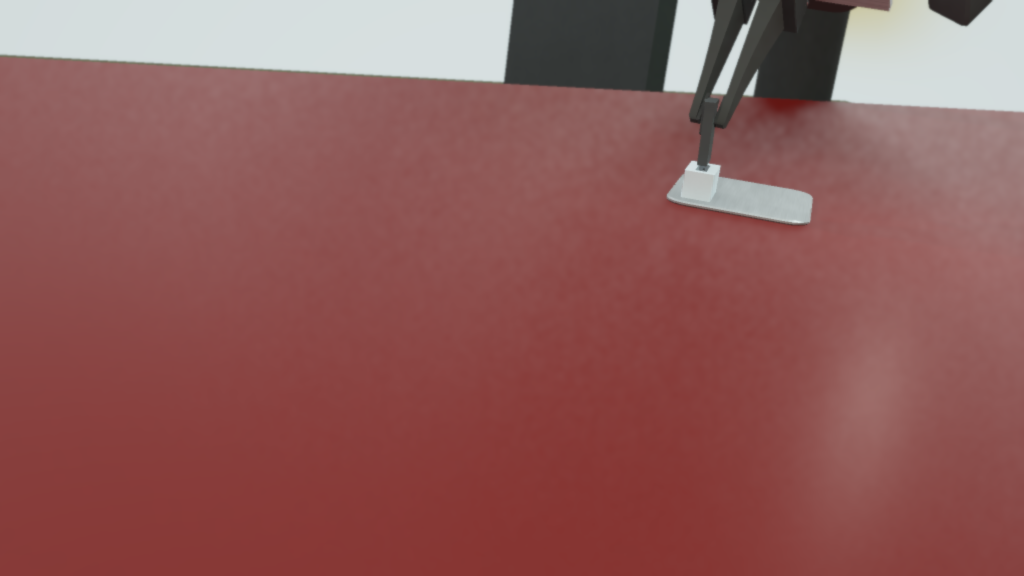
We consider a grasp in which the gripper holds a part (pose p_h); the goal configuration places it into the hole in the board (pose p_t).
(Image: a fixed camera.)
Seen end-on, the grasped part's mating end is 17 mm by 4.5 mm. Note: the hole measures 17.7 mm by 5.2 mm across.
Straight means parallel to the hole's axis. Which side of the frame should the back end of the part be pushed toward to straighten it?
Right
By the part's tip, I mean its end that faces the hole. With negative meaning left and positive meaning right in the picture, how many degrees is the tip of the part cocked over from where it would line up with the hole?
2.3°
